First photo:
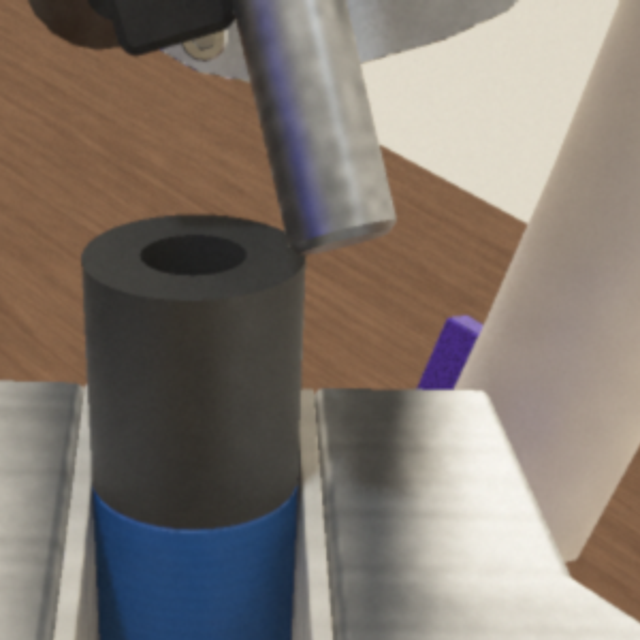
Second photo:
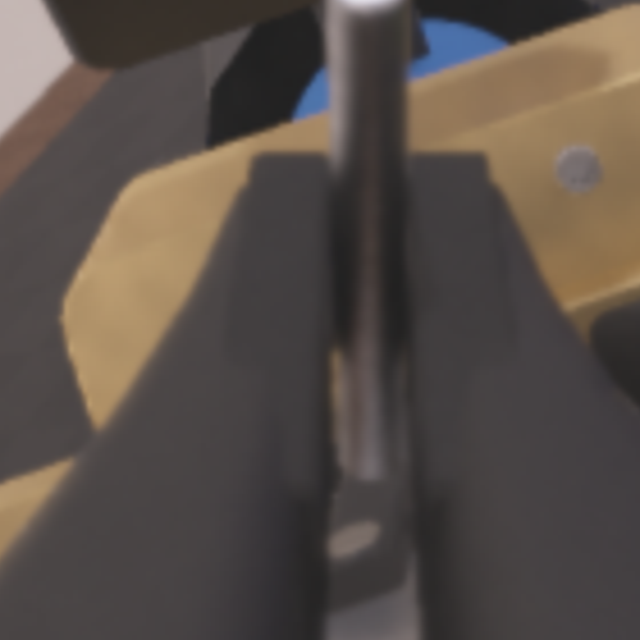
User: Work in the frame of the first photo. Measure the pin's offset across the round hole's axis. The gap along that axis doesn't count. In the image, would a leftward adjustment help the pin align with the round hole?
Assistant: Yes

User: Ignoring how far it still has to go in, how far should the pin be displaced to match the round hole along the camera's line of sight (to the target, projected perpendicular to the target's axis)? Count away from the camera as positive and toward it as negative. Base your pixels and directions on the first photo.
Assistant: +5.2 mm

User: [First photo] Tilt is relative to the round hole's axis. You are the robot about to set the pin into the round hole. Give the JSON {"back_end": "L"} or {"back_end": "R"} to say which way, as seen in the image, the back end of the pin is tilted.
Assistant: {"back_end": "L"}

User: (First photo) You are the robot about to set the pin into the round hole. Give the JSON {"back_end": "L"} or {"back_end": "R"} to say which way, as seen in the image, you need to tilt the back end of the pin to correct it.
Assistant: {"back_end": "R"}

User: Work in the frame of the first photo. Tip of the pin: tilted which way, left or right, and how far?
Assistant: 14° to the right

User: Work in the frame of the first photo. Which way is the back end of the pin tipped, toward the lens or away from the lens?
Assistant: Away from the lens

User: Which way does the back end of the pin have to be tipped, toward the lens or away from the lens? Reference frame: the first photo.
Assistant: Toward the lens
